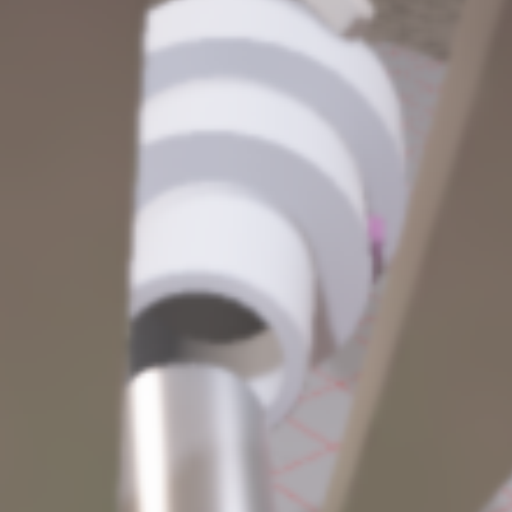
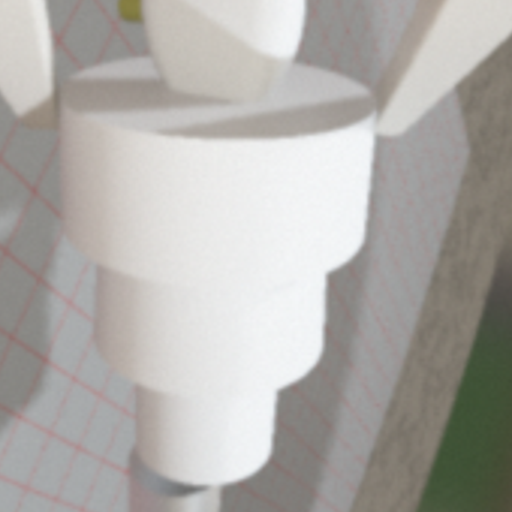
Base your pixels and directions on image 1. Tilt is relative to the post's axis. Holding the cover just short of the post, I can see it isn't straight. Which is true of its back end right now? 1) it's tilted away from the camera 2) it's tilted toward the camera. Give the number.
1
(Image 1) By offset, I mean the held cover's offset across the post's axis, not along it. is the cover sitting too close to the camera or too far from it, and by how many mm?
too close to the camera, 3.7 mm
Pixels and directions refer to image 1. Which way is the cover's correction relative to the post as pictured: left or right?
Left
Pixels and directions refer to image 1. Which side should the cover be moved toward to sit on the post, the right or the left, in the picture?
left
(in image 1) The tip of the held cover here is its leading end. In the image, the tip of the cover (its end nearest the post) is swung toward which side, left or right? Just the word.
left
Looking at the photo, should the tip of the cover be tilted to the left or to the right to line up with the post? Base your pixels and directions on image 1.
To the right.
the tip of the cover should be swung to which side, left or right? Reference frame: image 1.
right
